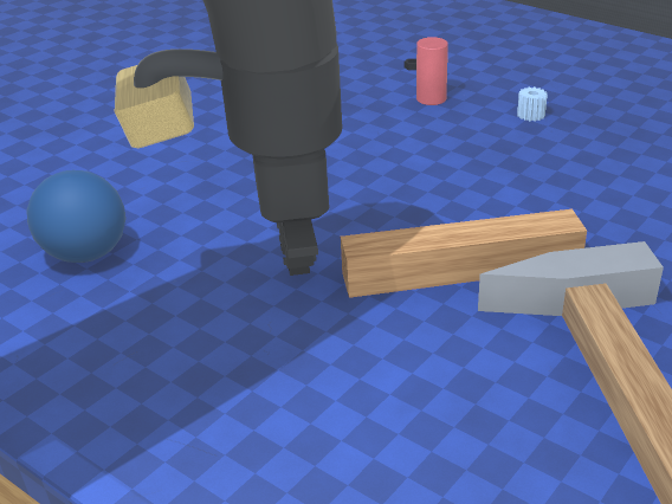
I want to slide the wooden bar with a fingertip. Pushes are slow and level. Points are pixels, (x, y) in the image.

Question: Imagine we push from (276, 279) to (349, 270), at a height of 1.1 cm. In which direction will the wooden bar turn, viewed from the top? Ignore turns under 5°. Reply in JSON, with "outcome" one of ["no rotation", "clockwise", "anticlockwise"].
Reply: {"outcome": "no rotation"}
